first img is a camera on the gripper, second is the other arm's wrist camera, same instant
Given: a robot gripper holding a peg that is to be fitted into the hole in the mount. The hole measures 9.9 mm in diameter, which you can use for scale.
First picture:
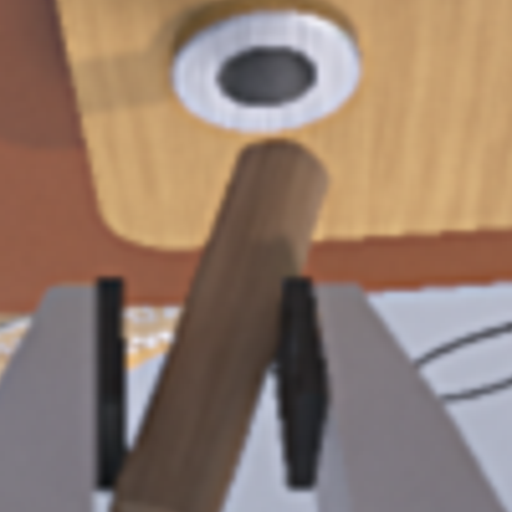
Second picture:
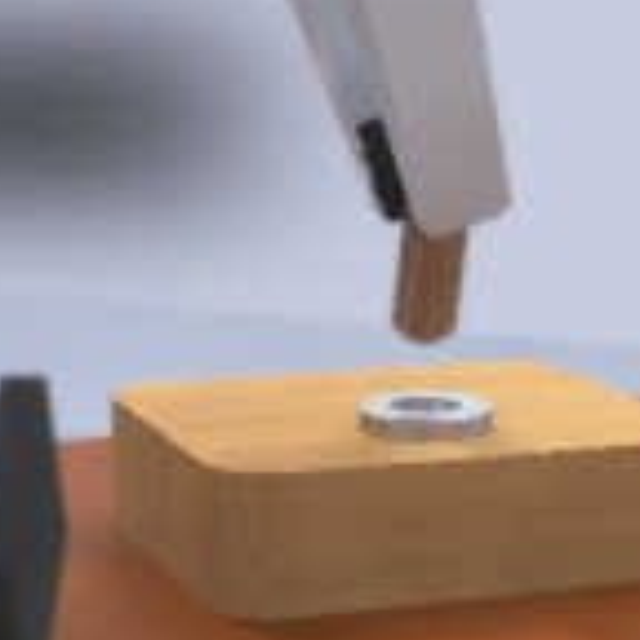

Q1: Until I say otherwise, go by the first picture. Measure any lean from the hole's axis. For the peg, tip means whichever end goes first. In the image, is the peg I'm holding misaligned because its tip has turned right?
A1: Yes

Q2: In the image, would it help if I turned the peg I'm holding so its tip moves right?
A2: No

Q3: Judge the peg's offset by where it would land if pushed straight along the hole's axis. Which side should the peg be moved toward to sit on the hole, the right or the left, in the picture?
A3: left

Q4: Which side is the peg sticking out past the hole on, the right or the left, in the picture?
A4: right

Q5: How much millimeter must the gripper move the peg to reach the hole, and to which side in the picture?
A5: 1.2 mm to the left
